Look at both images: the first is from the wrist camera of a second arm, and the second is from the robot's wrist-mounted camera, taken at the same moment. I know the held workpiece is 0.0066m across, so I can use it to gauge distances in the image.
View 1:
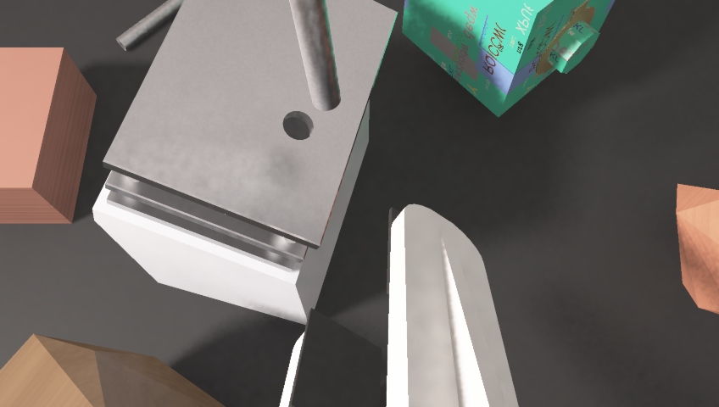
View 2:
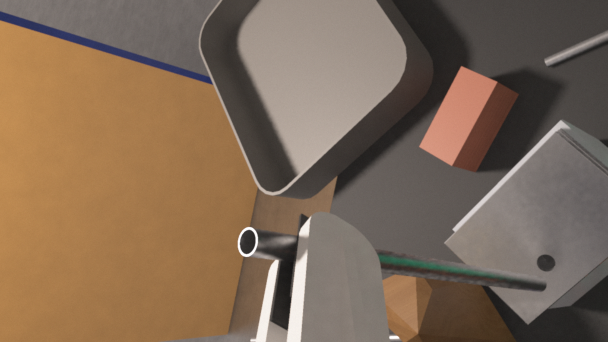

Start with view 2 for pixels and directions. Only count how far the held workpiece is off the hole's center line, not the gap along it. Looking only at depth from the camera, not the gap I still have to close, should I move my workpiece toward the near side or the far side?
Toward the near side.
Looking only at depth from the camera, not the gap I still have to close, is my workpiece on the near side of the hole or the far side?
It's on the far side.
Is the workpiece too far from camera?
Yes
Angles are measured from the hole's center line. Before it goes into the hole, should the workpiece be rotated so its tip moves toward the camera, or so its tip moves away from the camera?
It should be rotated so its tip moves toward the camera.
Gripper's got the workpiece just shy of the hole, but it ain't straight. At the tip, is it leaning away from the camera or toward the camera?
Away
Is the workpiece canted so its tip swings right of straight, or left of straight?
Right
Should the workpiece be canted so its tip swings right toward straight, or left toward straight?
Left
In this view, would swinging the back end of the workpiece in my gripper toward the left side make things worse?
Yes
